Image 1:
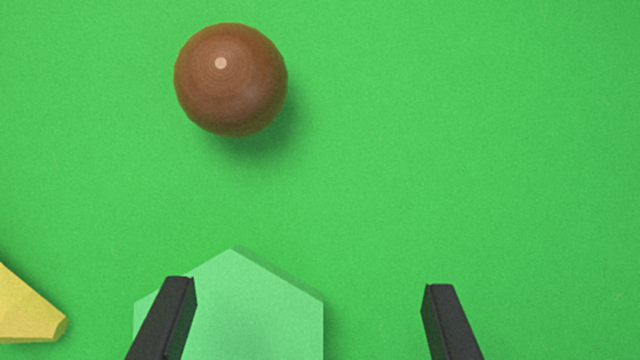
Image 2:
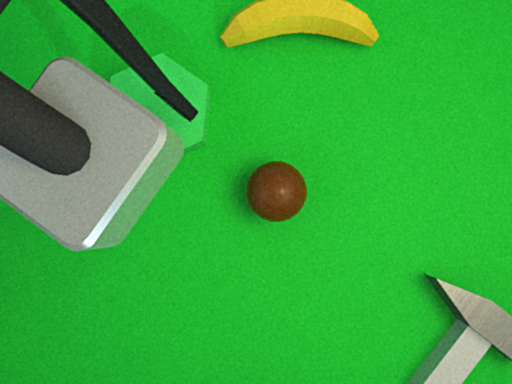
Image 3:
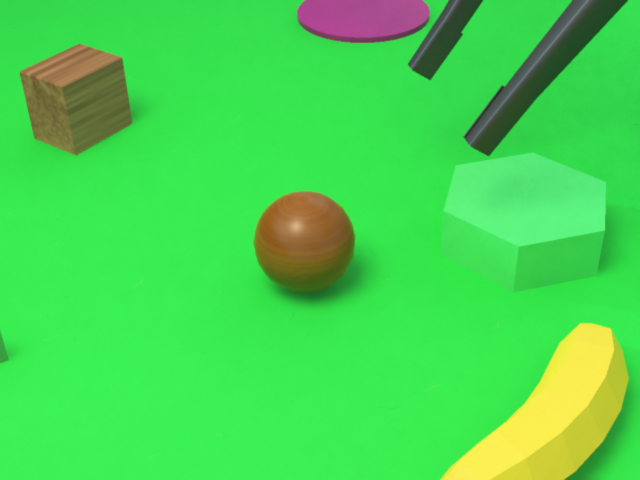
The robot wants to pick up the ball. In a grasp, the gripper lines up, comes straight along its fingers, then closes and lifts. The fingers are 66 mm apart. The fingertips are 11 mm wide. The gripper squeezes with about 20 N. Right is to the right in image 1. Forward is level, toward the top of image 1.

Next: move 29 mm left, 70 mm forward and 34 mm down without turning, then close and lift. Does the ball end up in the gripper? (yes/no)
yes

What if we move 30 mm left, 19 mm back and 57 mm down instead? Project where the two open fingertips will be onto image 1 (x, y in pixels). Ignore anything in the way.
(155, 316) and (316, 320)
